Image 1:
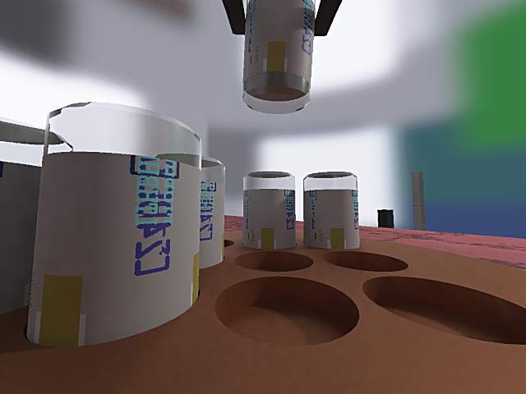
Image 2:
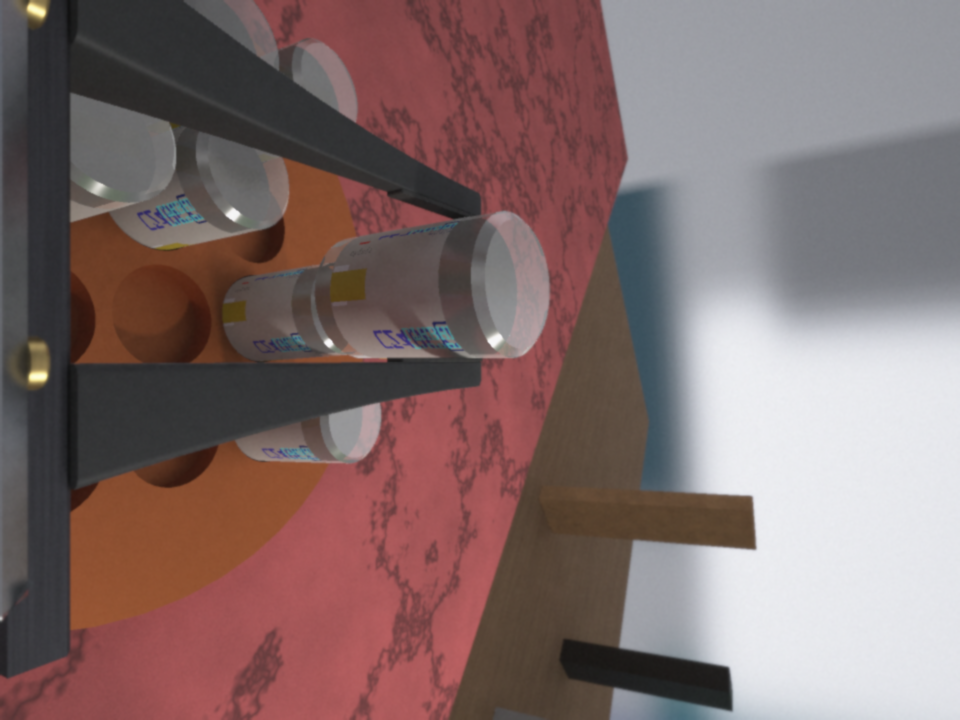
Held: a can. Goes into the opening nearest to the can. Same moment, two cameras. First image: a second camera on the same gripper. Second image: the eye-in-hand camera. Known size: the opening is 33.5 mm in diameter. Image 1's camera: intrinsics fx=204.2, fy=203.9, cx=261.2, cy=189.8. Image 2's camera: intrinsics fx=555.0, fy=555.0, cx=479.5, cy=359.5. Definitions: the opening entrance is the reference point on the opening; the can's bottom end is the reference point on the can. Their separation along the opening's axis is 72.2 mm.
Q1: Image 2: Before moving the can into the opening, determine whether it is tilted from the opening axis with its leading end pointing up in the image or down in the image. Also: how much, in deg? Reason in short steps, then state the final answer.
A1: Leading end at (357, 298)
50 mm back along its center line: (516, 284)
If it were straight, that would be at (528, 276)
The difference has a component of 6.3 px down in the image
At about 4.42 px/mm, that's 6.3 / 4.42 = 1.4 mm
Its rear end leans asin(1.4 / 50) = 2° that way, so its leading end points up in the image
Final answer: Up, 2°
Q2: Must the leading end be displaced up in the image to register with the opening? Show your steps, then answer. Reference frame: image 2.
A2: Leading end at (357, 298), opening at (165, 316)
Gap along the axis ≈ 72.2 mm
Pushed straight in, it lands at (182, 321)
Its miss has a component of 7.0 px down in the image
Scale that way ≈ 3.12 px/mm
Offset = 7.0 / 3.12 = 2.2 mm
Final answer: Yes
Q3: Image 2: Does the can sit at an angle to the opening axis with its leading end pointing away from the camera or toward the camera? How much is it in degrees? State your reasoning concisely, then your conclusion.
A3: Leading end at (357, 298)
50 mm back along its center line: (516, 284)
If it were straight, that would be at (528, 276)
The difference has a component of 11.6 px toward the camera
At about 1.58 px/mm, that's 11.6 / 1.58 = 7.3 mm
Its rear end leans asin(7.3 / 50) = 8° that way, so its leading end points away from the camera
Final answer: Away, 8°
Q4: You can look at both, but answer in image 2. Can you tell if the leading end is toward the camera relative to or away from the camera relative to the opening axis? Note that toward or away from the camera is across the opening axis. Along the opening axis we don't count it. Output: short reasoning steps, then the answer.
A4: Image 2: leading end at (357, 298), opening at (165, 316)
Image 1: leading end at (275, 105), opening at (273, 259)
Let g be the gap along the axis, d the offset away from image 2's camera, and s the offset downward in image 2
s ≈ 2.2 mm
In image 2 it looks 46.0 mm out along the axis: 0.57 g + 0.82 d - 0.01 s = 46.0
In image 1 it looks 71.4 mm out along the axis: 0.97 g + 0.24 d + 0.05 s = 71.4
Solving: g = 72.0 mm, d = 6.1 mm
Final answer: Away
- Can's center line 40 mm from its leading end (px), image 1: (280, 19)
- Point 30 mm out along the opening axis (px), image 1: (273, 190)
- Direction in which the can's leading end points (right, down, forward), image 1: [-0.05, 1.00, 0.06]
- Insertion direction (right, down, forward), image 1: [0.00, 1.00, -0.08]
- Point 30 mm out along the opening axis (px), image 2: (231, 307)
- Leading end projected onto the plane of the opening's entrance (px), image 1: (275, 256)
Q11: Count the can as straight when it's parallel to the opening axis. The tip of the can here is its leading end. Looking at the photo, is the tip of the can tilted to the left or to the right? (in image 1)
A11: To the left.
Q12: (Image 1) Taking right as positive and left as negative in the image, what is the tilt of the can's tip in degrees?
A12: -3°
